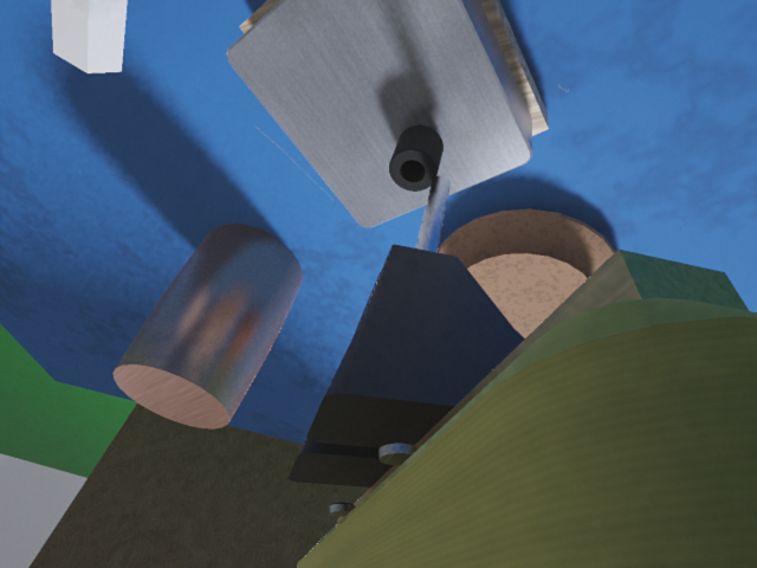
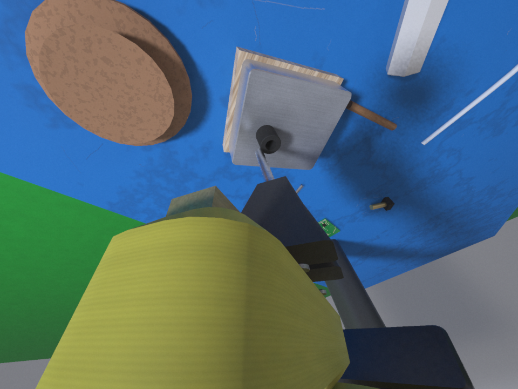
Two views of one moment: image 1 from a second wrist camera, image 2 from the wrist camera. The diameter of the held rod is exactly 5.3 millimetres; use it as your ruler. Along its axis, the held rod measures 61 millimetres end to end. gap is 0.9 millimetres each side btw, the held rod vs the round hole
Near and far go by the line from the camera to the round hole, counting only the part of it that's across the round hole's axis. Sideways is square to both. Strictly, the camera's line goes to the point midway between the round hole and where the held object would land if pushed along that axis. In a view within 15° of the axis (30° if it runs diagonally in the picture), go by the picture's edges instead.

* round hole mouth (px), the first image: (412, 171)
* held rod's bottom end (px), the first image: (441, 183)
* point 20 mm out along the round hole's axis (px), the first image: (398, 215)
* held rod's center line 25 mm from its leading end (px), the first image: (428, 242)
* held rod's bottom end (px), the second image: (258, 151)
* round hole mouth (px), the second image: (270, 145)
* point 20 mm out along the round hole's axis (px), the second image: (280, 164)
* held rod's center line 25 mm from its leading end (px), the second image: (268, 176)
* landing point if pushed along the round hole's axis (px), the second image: (258, 151)
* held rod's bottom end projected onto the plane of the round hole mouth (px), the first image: (441, 182)

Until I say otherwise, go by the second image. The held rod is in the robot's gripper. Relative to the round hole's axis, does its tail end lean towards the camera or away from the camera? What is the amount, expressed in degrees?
towards, 1 degree

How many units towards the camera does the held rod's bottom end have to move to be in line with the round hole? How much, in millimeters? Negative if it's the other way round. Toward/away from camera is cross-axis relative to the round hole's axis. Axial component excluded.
0.4

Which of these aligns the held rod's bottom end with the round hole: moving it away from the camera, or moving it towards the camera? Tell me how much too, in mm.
towards, 0.4 mm
